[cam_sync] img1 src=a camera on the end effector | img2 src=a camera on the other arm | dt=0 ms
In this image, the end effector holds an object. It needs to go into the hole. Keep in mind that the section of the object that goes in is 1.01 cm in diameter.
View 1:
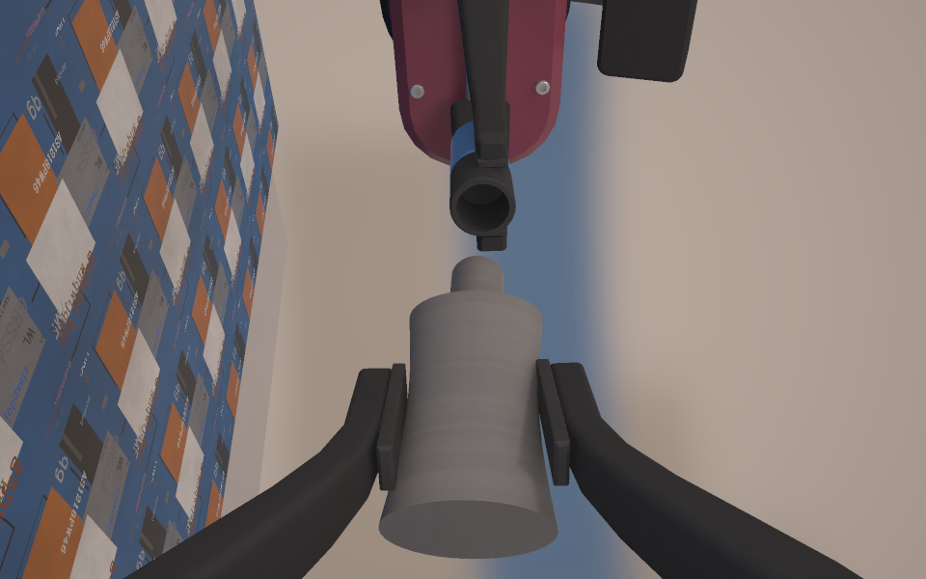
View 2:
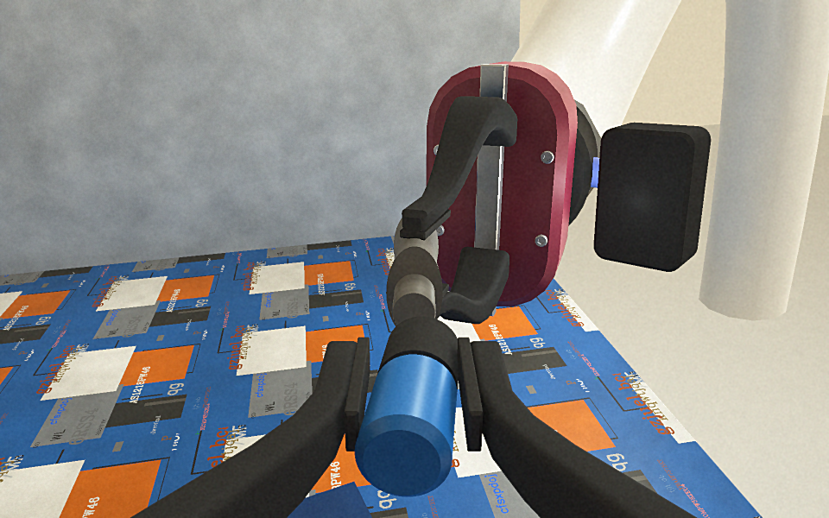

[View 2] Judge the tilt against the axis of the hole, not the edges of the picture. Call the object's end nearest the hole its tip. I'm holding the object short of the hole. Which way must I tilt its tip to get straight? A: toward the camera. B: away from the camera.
B
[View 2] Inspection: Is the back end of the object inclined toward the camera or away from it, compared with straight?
The back end is inclined 3.9° away from the camera.
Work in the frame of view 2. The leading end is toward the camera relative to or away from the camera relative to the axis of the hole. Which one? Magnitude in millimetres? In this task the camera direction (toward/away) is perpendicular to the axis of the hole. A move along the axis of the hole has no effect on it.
Away, 3 mm
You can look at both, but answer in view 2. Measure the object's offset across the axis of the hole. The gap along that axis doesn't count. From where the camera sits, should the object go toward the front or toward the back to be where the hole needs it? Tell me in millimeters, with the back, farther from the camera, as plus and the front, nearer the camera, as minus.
-3 mm
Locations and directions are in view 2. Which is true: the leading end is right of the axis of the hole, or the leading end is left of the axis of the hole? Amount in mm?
Left, 4 mm
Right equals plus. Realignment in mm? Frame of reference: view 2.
4 mm
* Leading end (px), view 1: (477, 275)
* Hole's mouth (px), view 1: (482, 208)
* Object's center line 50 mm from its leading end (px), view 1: (469, 493)
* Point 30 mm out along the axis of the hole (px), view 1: (488, 284)
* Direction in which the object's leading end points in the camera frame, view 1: [0.04, -0.63, 0.78]
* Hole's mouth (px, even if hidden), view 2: (423, 348)
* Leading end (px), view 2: (413, 312)
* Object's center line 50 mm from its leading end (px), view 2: (415, 252)
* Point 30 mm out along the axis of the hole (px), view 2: (434, 290)
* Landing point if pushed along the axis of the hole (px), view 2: (403, 355)
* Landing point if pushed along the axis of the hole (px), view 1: (475, 225)
